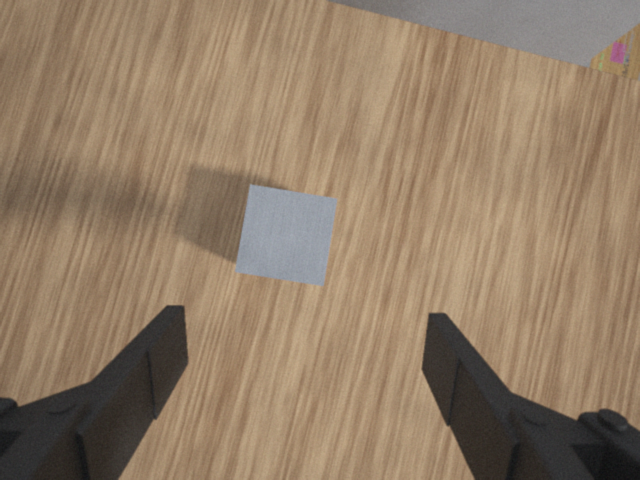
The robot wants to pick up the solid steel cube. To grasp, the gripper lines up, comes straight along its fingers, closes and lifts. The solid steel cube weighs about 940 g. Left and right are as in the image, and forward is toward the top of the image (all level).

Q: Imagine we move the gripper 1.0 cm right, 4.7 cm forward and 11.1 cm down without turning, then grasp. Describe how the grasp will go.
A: A finger hits the solid steel cube on the way in.

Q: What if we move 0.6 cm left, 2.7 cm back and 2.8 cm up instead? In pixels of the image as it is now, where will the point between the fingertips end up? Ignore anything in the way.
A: (278, 475)

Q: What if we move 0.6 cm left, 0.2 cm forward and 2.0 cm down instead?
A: (292, 322)

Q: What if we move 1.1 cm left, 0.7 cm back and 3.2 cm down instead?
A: (281, 339)
